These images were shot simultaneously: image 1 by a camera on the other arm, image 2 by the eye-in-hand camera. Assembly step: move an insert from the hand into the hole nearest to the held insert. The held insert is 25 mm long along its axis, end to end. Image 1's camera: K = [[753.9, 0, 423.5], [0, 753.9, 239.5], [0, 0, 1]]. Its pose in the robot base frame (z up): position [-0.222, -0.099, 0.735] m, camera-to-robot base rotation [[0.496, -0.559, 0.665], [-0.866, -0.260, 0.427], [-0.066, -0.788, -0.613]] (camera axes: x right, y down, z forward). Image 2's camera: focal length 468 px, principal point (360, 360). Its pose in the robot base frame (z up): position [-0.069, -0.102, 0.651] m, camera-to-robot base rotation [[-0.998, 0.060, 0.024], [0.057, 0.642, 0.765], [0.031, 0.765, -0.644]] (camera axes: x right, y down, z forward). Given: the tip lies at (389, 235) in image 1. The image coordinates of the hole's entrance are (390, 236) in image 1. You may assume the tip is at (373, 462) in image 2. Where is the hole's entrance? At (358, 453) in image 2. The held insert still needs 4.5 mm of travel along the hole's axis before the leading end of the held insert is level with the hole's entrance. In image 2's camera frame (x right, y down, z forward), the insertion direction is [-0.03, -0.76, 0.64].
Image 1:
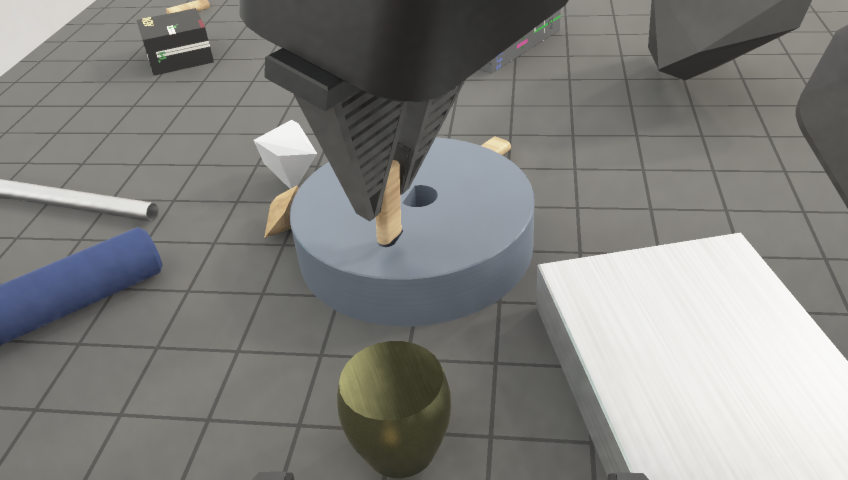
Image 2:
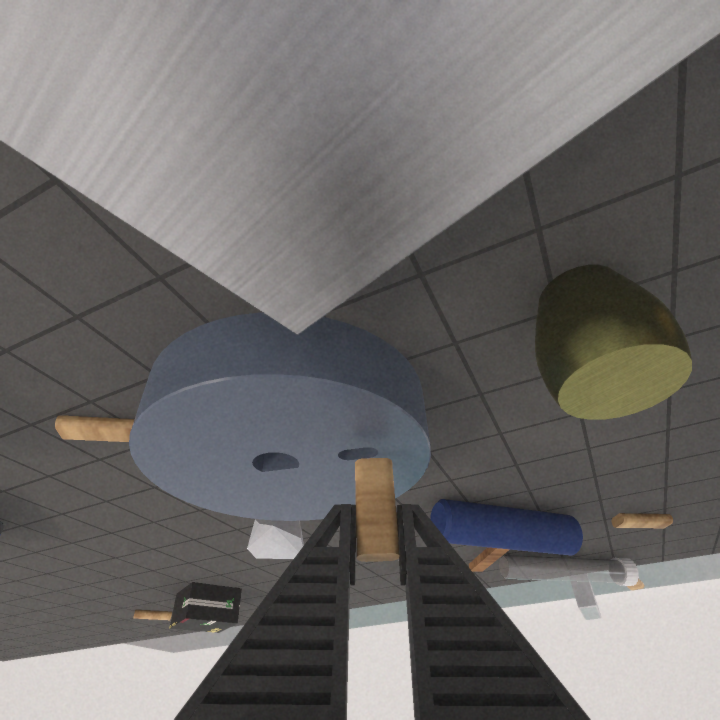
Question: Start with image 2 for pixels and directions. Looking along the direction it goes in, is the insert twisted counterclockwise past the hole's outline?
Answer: No.

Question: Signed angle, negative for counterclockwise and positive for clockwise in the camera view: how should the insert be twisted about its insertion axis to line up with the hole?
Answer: -10°

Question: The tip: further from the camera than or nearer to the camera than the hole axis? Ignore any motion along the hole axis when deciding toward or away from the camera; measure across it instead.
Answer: nearer

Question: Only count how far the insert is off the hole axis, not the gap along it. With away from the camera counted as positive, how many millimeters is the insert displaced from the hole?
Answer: -2.9 mm

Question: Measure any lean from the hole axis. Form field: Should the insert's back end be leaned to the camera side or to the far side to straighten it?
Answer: The back end should be leaned 4° to the far side.

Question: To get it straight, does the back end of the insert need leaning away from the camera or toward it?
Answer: Away from the camera
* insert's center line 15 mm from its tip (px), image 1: (387, 196)
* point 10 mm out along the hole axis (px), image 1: (387, 211)
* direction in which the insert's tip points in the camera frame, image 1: [0.01, 0.77, 0.64]
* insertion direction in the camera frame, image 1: [0.07, 0.79, 0.61]
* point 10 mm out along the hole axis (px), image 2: (359, 487)
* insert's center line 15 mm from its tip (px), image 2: (376, 515)
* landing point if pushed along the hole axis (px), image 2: (372, 448)
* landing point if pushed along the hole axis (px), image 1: (390, 246)

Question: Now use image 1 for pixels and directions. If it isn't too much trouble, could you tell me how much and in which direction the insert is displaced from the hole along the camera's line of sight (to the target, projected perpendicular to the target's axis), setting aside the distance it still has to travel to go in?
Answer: 5.1 mm toward the camera

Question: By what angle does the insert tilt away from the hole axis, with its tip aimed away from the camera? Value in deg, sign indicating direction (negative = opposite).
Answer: +2

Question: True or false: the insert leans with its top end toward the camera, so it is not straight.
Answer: True
